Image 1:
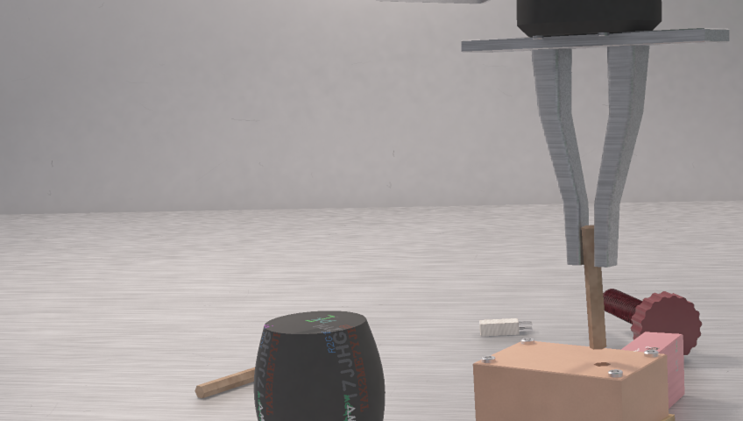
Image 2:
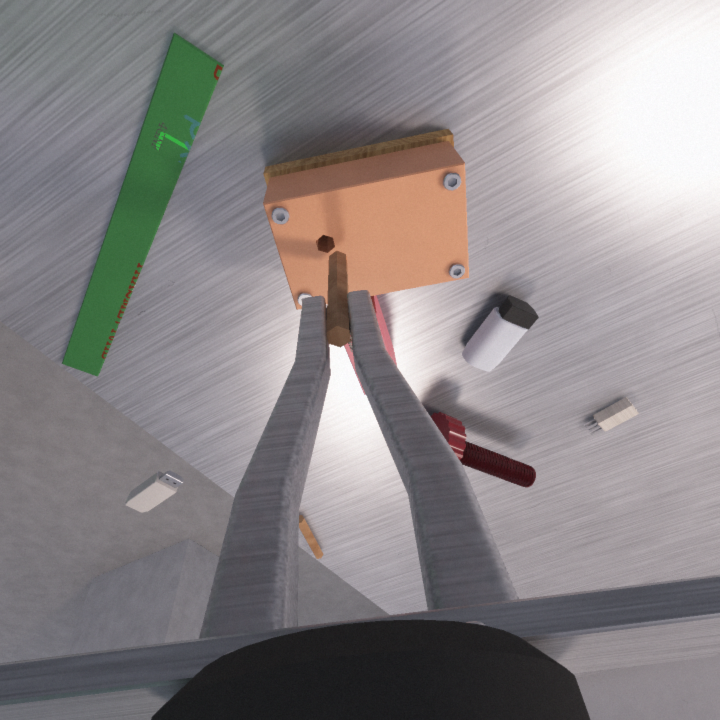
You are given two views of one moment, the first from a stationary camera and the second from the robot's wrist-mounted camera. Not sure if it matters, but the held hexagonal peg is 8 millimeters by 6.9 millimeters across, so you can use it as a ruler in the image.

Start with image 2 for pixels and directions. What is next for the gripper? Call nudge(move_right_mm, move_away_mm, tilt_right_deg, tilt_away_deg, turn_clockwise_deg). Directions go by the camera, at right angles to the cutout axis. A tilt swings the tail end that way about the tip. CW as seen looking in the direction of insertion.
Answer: nudge(-4.9, -3.7, 1, 4, -4)
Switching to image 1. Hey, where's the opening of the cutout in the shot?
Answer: [602, 364]
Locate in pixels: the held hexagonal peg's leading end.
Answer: [598, 347]
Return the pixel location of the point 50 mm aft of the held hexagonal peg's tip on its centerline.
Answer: [591, 244]
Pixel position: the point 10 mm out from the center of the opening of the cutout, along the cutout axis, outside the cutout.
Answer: [601, 343]
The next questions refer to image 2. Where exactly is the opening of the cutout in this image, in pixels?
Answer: [325, 244]
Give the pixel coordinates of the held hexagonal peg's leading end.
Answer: [338, 259]
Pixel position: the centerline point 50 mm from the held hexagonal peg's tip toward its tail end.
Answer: [338, 323]
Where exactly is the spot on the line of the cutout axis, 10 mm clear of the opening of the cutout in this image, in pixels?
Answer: [325, 255]
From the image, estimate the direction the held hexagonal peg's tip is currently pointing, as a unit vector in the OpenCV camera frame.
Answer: [-0.04, -0.57, 0.82]
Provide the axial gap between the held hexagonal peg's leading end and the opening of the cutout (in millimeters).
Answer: 6.8 mm
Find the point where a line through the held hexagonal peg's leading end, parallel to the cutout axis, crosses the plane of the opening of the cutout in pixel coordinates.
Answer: [337, 252]
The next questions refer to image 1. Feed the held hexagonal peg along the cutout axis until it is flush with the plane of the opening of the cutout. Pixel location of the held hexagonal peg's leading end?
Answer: [598, 361]
